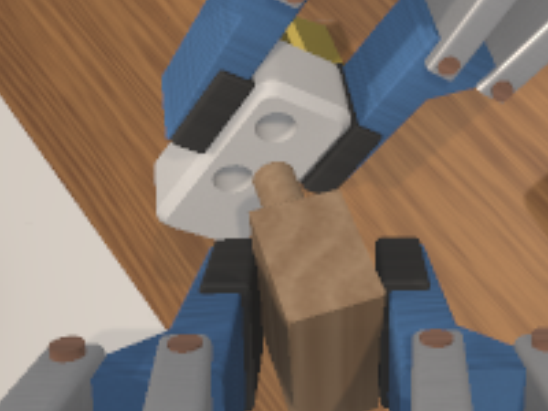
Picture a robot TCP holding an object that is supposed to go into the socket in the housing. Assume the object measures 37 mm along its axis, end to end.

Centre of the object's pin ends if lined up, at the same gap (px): (264, 234)
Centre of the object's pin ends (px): (274, 204)
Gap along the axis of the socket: 21.5 mm
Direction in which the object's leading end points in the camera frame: [-0.36, -0.72, 0.60]
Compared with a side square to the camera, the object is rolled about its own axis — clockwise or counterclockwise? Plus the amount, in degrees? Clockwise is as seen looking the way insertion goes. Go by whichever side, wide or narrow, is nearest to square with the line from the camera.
10.3° clockwise
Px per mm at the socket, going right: 4.9
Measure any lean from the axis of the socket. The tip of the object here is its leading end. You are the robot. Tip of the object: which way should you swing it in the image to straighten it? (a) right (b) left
a
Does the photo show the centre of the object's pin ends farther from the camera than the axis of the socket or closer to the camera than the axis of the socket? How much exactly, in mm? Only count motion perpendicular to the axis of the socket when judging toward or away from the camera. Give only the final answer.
8.2 mm closer
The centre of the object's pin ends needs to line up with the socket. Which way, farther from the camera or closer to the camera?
Farther
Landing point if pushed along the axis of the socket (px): (262, 124)
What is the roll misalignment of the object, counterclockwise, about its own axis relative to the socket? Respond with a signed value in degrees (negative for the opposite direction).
+35.3
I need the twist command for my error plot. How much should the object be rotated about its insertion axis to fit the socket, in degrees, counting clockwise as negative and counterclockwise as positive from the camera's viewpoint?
-35.3°
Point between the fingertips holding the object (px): (318, 296)
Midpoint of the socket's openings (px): (254, 153)
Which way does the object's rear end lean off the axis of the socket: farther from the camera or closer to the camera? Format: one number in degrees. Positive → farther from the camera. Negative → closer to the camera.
+1.0
